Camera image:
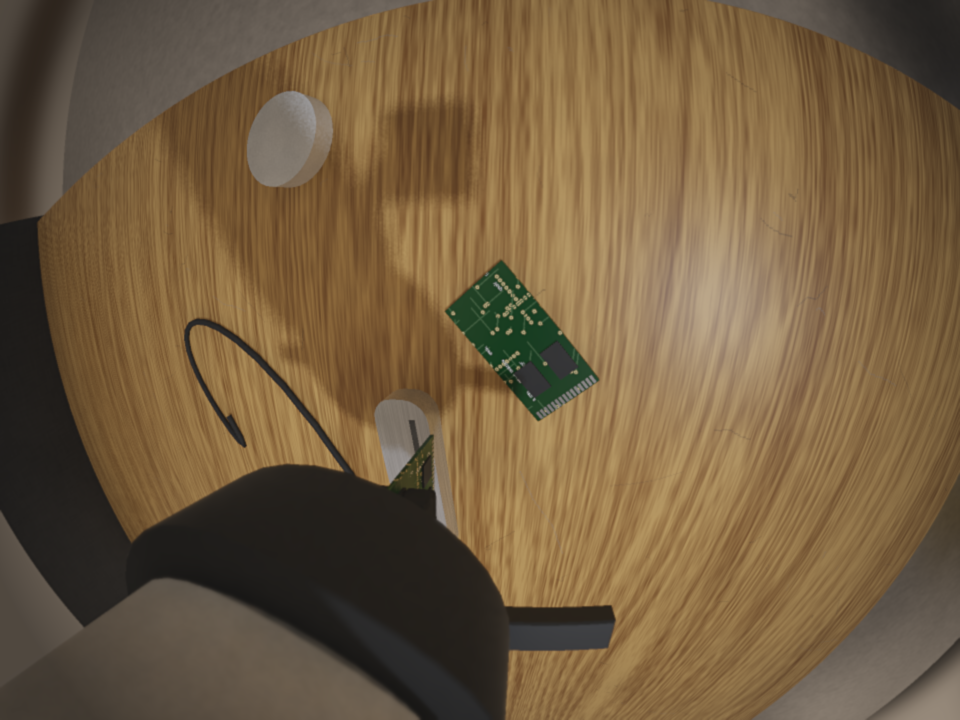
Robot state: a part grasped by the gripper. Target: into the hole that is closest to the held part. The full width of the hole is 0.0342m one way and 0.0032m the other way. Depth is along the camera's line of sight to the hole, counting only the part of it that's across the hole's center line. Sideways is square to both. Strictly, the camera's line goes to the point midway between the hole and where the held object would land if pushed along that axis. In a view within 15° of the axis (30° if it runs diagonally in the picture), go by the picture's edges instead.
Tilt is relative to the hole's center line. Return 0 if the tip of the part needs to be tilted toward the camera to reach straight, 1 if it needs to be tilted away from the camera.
0
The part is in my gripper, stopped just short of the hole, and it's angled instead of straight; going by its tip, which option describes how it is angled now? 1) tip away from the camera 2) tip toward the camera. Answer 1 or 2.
1
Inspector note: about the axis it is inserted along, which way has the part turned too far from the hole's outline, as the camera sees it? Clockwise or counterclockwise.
clockwise
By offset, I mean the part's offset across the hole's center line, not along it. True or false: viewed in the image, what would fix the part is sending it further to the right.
False
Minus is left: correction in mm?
-10.1 mm
